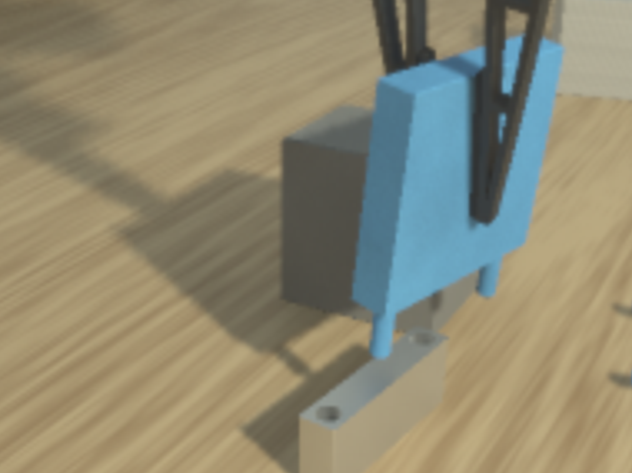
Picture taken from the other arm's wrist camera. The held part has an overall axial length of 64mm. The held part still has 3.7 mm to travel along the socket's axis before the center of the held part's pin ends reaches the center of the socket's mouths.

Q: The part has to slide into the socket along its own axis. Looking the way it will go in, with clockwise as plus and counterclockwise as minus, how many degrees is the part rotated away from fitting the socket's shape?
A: +10°

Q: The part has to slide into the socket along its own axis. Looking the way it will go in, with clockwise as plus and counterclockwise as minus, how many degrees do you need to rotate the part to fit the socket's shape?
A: -10°

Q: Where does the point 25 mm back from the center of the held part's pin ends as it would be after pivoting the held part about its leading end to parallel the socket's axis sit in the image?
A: (442, 221)

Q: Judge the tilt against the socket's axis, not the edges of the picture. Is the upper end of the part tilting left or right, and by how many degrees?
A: Right, 4 degrees

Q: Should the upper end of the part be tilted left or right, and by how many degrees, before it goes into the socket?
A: Left, 4 degrees

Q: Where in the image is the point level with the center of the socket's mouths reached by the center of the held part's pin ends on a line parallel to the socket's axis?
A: (433, 336)

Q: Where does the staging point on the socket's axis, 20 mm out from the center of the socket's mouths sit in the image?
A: (383, 291)

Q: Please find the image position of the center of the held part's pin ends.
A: (434, 322)

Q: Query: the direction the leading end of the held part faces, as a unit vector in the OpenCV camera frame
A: [-0.07, 0.82, 0.57]

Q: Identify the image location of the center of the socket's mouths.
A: (378, 373)

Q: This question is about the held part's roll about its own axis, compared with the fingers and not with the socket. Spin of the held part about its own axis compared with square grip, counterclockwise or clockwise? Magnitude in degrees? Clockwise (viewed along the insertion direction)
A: 10° clockwise

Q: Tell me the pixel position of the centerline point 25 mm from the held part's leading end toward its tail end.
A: (451, 227)

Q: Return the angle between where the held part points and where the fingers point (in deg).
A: 14

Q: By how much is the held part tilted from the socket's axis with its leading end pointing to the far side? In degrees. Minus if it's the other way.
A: 6

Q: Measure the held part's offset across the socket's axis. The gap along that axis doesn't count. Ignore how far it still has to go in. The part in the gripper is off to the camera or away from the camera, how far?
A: Away from the camera, 18.0 mm.
